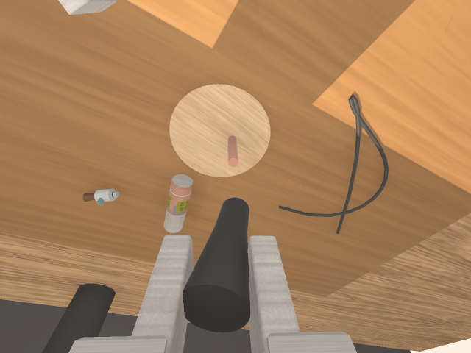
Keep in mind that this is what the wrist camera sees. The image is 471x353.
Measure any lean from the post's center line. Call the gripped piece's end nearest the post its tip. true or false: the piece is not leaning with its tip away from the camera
false
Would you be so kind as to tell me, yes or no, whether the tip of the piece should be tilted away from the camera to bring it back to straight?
No
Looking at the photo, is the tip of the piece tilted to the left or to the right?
To the right.
